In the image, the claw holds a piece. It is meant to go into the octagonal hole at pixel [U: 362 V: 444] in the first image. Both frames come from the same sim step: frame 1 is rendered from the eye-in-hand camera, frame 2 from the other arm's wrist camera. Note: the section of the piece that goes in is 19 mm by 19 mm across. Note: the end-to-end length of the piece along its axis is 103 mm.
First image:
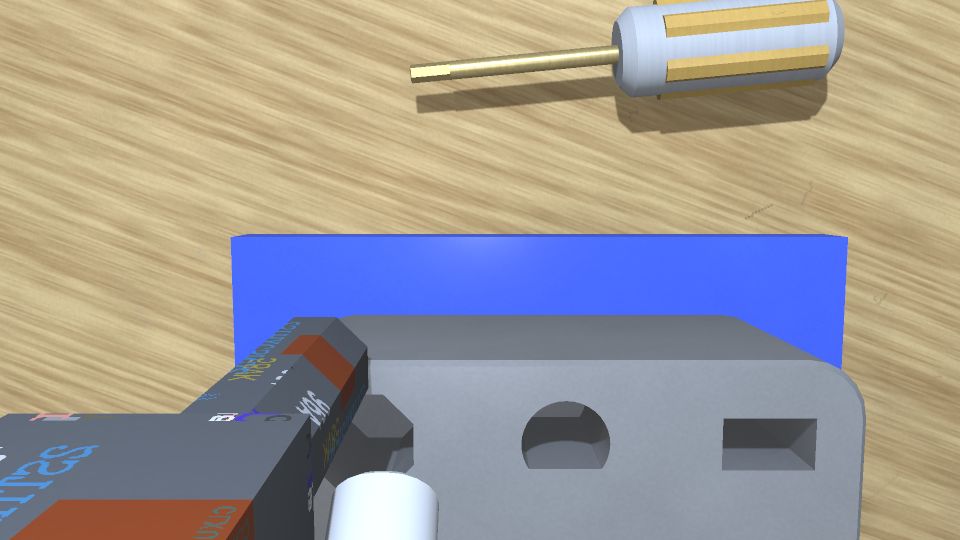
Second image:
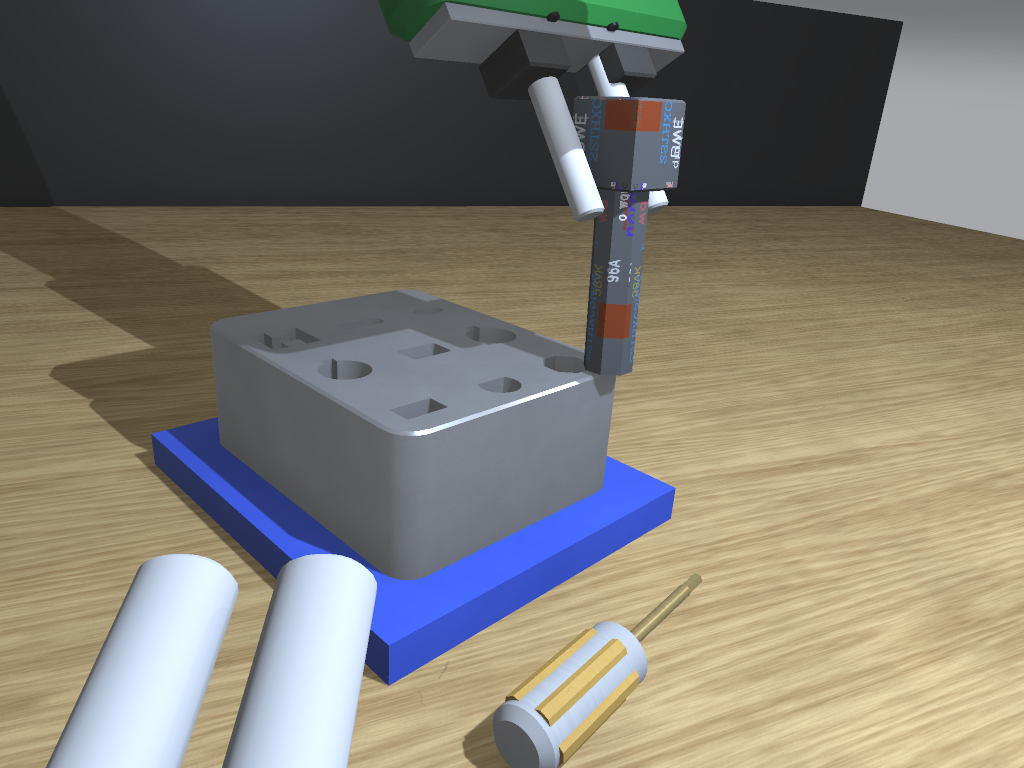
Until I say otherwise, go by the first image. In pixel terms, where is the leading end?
(316, 367)
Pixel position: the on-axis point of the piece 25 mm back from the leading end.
(284, 408)
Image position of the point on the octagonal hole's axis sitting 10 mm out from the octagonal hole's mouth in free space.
(354, 462)
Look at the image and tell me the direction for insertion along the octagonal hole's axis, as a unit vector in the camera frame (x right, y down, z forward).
[0.00, -0.11, 0.99]
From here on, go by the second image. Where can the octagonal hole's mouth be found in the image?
(566, 364)
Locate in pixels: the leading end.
(607, 367)
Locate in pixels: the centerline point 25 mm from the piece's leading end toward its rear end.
(612, 308)
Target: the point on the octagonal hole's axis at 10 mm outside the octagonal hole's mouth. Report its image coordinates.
(568, 341)
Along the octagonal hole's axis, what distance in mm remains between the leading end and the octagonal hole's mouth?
1.4 mm
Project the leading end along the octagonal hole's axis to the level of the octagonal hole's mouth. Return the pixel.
(607, 370)
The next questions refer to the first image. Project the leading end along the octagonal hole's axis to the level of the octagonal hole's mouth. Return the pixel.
(318, 365)
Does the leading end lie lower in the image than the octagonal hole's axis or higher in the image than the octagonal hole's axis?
higher
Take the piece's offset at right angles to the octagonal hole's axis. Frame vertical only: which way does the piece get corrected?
Toward the bottom
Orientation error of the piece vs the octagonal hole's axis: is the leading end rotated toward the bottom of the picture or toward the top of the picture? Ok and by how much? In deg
2° up
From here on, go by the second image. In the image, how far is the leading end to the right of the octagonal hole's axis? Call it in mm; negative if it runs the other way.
16.9
